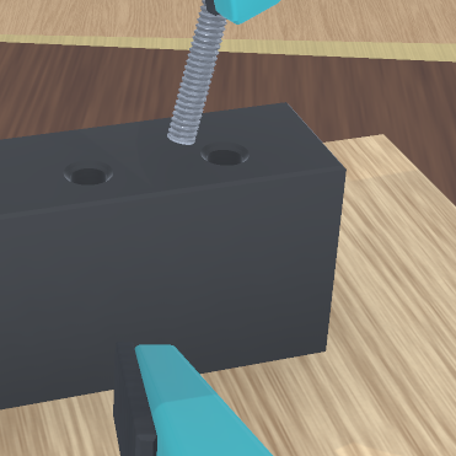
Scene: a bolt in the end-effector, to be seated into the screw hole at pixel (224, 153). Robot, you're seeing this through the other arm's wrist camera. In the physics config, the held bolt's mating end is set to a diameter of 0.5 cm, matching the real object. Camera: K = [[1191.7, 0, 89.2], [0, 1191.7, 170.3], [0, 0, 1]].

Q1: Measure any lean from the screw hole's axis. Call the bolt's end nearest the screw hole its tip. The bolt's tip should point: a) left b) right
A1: b

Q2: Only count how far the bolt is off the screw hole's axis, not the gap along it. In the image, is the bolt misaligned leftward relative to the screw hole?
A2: Yes

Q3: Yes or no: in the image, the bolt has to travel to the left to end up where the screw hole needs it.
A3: No

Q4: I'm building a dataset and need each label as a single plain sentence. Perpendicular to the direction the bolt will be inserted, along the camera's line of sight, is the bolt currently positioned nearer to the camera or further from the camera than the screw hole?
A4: It is positioned nearer to the camera.

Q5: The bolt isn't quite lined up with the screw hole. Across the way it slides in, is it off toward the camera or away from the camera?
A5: toward

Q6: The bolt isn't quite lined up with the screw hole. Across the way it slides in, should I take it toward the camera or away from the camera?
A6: away

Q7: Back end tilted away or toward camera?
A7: away

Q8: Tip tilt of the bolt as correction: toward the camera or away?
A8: As correction, the tip should be tilted 11° away from the camera.
